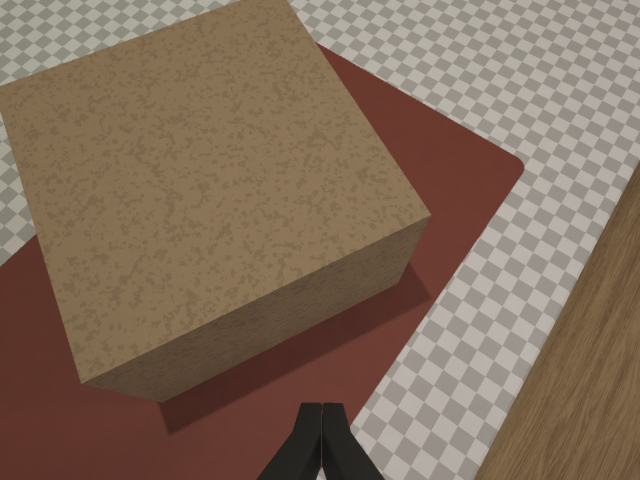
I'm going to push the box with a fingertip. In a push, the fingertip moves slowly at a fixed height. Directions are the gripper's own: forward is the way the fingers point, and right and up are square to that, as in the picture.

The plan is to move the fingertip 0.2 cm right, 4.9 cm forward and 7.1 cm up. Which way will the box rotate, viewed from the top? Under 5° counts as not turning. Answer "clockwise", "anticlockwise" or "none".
anticlockwise

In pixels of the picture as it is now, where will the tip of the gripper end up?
[328, 211]

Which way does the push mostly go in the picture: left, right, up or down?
up

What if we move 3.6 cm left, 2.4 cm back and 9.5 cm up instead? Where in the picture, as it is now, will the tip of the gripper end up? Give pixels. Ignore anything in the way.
[195, 163]

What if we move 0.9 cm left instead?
[296, 419]
